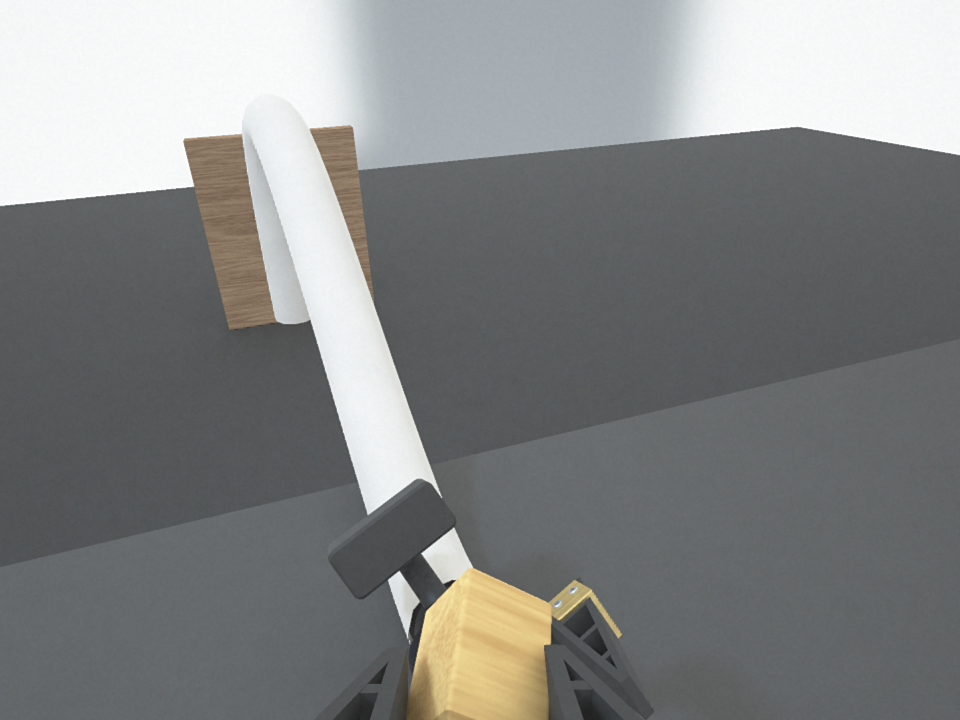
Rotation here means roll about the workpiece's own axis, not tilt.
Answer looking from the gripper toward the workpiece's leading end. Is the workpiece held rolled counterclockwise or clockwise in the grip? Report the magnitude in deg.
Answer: 30° clockwise
